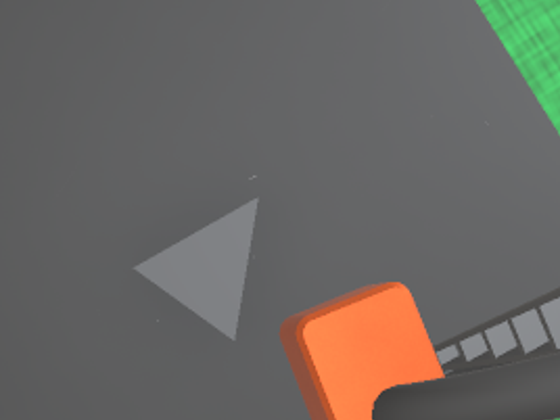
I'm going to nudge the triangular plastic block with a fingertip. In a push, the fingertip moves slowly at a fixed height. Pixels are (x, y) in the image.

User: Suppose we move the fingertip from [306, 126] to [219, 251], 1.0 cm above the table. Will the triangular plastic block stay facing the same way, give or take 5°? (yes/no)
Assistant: yes
